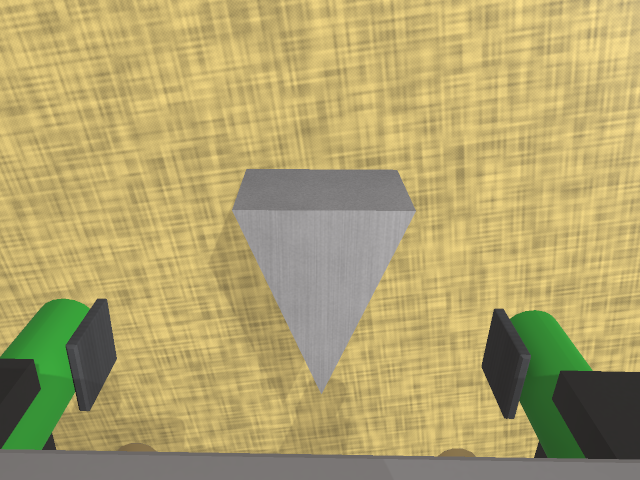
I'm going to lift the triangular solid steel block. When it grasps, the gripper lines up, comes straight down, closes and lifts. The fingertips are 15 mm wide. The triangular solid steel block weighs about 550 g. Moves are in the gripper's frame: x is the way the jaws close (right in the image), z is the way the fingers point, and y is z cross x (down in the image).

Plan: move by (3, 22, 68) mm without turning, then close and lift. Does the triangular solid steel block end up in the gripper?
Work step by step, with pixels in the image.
Open fingertips: (199, 263) and (425, 269)
Their height above the table: 20 mm
Way in: clear.
The fingers overlap it by 17 mm from their tips.
Width at the pads: 36 mm
Once gripped, the pads press on it about 20° from head-on.
Weight: about 550 g
Center of mass: (322, 251), 5 mm horizontally from the middle of where it's gripped
The pads can hold that.
Answer: Yes

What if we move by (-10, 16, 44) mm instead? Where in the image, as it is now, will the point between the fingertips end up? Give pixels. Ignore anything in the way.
(269, 288)

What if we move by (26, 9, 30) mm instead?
(397, 295)

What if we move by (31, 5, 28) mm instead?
(421, 286)

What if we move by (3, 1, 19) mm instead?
(315, 290)

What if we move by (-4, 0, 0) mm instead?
(281, 331)

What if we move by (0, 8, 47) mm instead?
(303, 259)
